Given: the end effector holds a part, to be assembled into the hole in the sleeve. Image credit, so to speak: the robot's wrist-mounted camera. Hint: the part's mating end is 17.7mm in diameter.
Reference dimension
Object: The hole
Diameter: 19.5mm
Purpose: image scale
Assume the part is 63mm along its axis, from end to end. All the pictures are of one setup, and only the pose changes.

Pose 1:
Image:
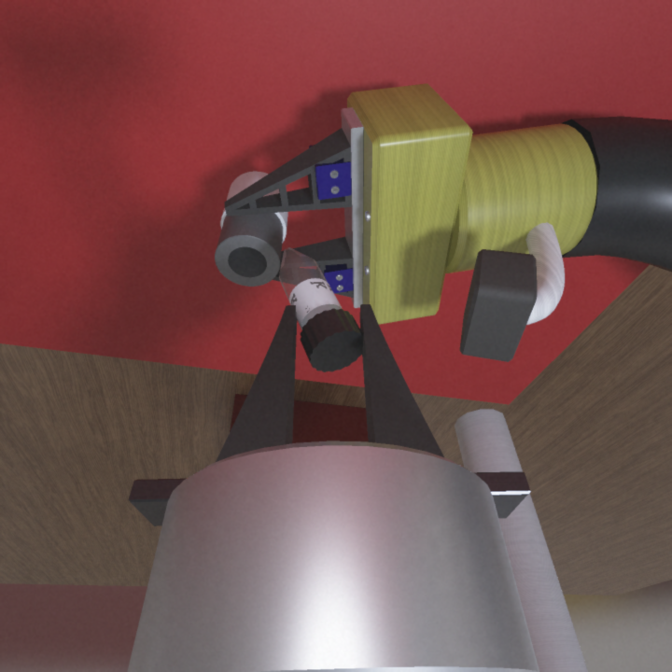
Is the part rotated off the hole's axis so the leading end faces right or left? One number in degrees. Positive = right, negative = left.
-19
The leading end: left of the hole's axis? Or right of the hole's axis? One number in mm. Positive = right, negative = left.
18.4
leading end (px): [288, 251]
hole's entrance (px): [247, 262]
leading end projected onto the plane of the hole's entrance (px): [289, 233]

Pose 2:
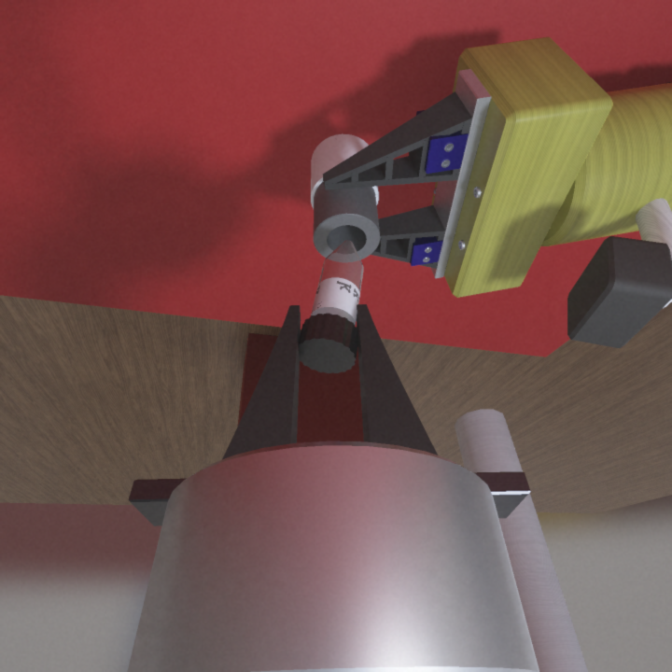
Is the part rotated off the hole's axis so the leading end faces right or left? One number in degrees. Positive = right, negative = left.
9
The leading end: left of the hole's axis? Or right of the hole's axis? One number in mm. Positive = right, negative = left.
0.6
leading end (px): [348, 243]
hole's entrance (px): [346, 240]
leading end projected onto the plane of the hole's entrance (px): [347, 225]

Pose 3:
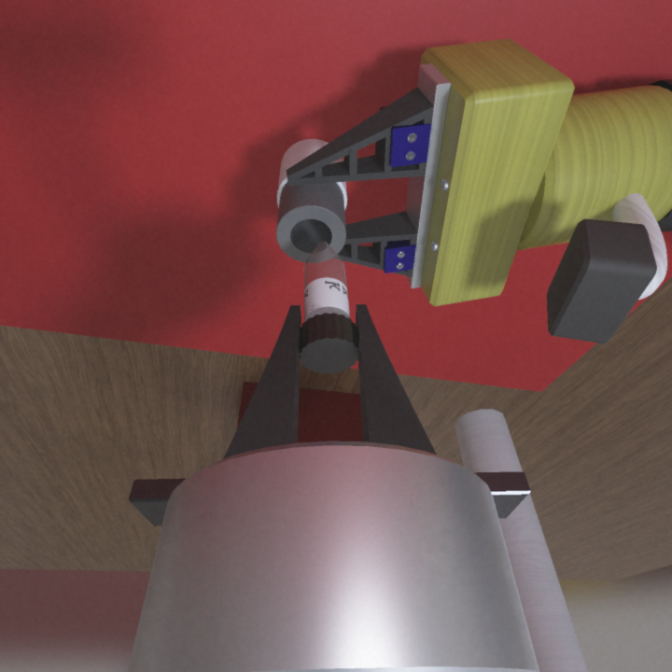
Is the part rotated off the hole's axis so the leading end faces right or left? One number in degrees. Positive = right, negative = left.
-2
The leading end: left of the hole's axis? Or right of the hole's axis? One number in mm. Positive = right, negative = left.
5.4
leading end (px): [322, 244]
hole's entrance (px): [311, 236]
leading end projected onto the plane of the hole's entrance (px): [322, 236]

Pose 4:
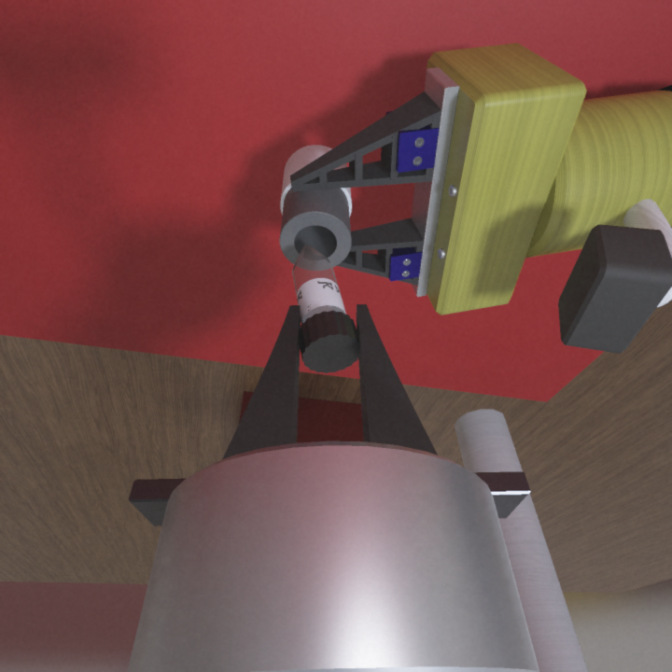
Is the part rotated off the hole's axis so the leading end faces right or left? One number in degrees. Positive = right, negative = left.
-9
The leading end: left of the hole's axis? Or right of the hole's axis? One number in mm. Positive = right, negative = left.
-3.7
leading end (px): [307, 248]
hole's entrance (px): [315, 243]
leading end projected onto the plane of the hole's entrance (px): [307, 247]

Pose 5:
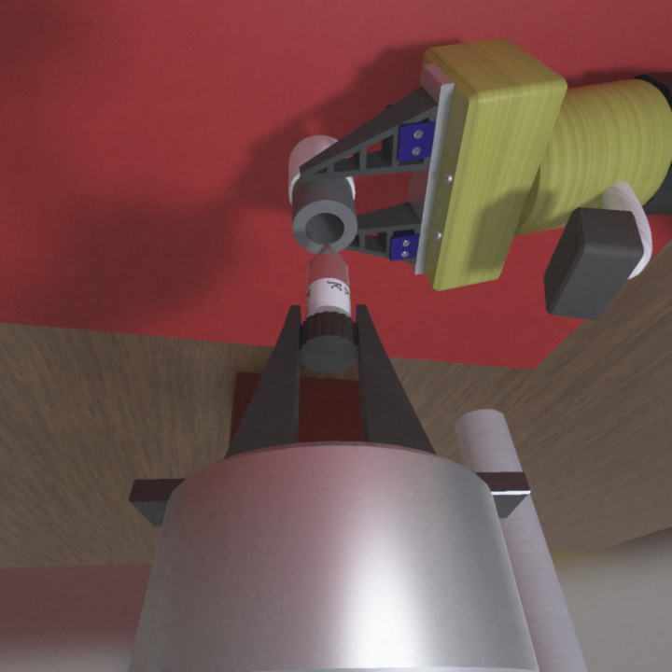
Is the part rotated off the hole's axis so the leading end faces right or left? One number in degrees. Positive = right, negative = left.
2
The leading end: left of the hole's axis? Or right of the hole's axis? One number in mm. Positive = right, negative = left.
0.5
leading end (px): [327, 248]
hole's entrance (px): [324, 229]
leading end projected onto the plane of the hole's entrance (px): [325, 221]

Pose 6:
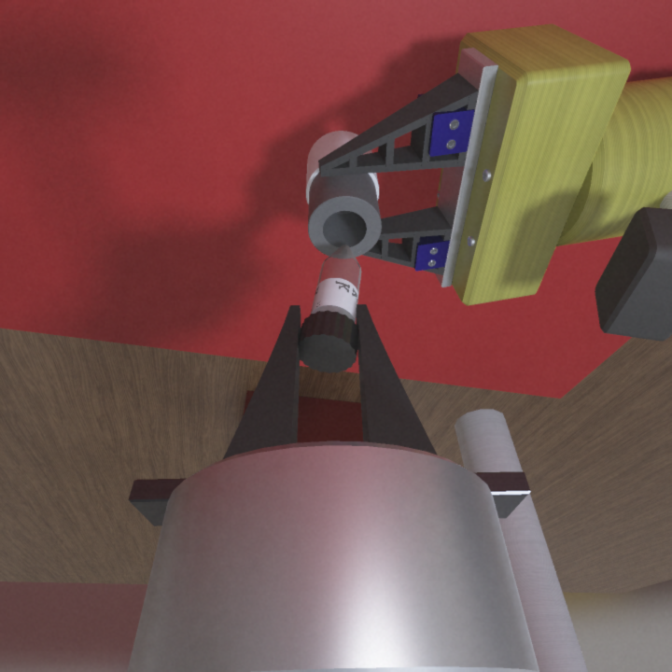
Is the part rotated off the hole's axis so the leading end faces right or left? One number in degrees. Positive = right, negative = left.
8
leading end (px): [345, 248]
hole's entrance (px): [344, 230]
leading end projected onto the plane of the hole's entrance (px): [345, 248]

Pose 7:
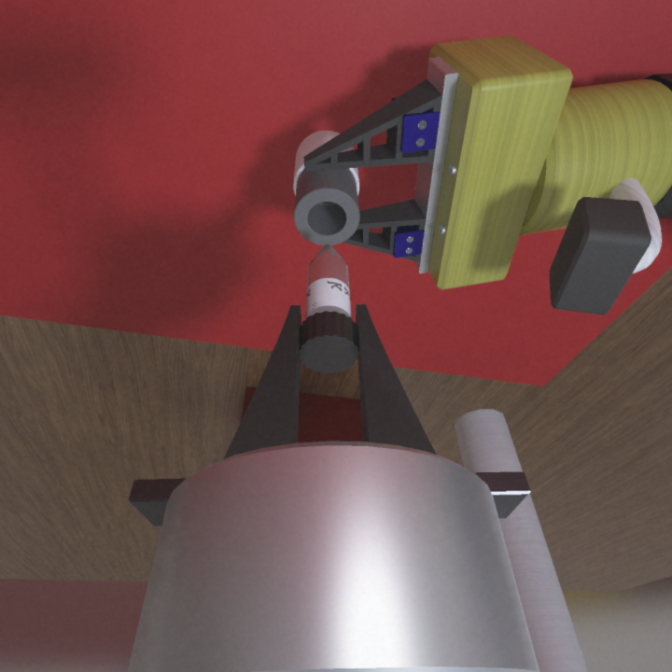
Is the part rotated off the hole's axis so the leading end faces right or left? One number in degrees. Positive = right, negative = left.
0
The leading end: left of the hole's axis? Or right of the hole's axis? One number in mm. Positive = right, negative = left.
0.0
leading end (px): [327, 248]
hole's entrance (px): [327, 219]
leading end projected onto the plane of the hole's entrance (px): [327, 219]

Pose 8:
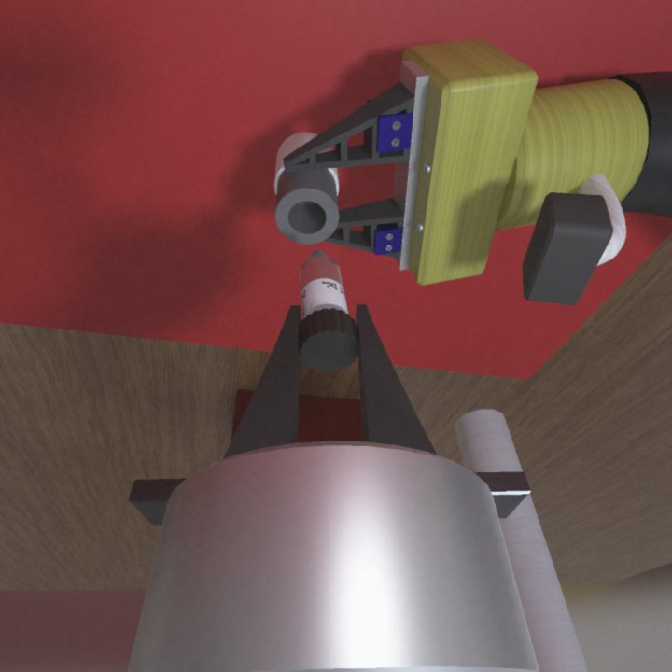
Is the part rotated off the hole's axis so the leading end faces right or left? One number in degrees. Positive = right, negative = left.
-3
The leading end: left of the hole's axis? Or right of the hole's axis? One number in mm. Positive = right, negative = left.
4.5
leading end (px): [317, 253]
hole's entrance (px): [307, 218]
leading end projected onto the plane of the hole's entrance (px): [316, 217]
